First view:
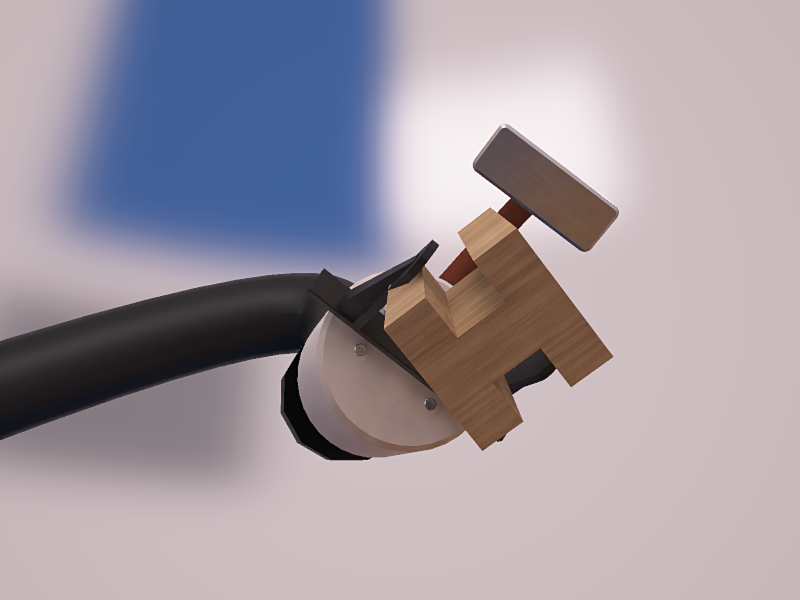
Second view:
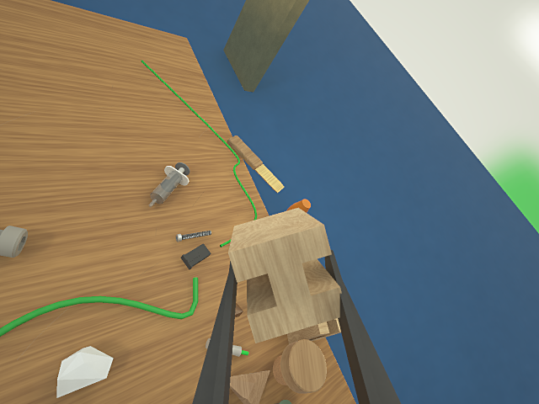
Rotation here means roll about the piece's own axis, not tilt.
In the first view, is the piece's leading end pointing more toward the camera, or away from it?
toward

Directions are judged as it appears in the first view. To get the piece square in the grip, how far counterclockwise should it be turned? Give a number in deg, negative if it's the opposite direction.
14
